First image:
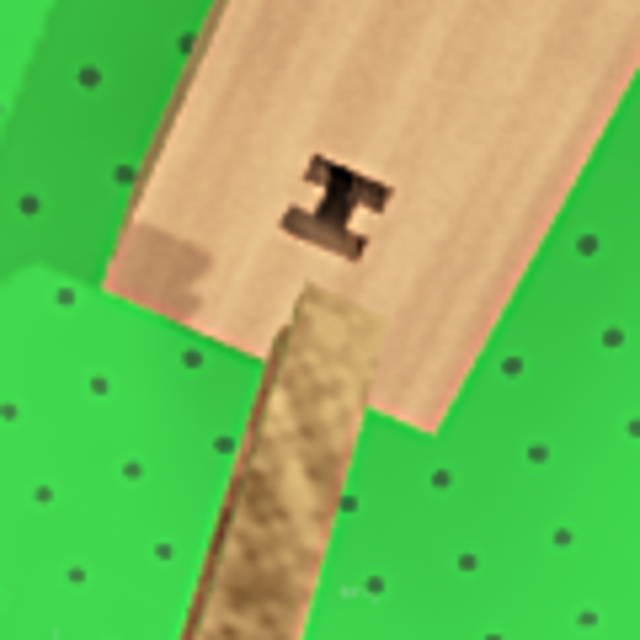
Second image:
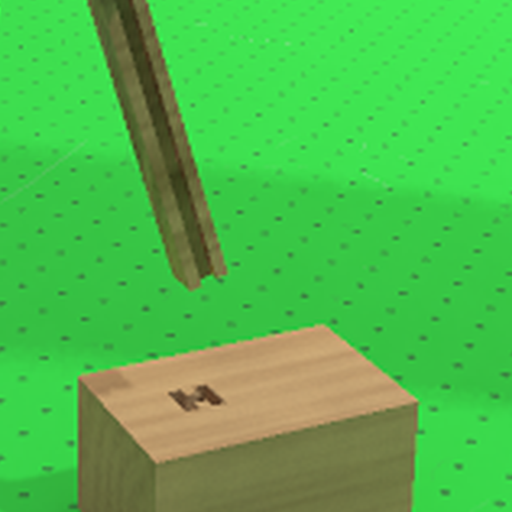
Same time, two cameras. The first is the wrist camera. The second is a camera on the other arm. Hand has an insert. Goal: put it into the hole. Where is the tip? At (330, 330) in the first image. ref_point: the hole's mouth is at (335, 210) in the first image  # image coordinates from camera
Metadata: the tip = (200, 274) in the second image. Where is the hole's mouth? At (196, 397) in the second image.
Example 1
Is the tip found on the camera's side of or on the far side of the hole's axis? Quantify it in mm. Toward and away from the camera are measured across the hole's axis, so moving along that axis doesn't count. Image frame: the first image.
Far side, 0.4 mm
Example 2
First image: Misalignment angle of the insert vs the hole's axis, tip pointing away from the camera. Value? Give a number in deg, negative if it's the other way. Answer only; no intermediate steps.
-16
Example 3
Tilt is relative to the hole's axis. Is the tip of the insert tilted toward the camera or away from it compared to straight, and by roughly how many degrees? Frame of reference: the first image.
Toward the camera, 16°
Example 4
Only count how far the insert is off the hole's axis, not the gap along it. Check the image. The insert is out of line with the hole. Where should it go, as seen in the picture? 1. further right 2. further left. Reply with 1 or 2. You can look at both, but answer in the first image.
2
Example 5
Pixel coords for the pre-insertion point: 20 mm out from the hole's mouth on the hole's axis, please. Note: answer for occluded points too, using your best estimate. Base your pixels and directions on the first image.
(322, 299)
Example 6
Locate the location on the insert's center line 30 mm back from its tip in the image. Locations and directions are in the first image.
(257, 577)
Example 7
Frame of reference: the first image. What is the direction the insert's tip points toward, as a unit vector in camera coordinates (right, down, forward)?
[0.25, -0.77, 0.58]
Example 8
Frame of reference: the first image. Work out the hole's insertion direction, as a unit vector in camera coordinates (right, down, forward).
[0.14, -0.59, 0.79]
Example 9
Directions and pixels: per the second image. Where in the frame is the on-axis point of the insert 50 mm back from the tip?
(124, 24)
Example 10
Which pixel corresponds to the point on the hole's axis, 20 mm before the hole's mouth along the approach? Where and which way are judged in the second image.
(197, 298)
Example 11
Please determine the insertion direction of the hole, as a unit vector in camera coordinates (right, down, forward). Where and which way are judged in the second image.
[-0.02, 0.94, 0.35]
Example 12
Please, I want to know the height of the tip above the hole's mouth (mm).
25.1 mm
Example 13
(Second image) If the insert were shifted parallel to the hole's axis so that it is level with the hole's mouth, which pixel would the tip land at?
(198, 400)
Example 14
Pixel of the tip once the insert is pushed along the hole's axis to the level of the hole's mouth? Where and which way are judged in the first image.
(345, 215)
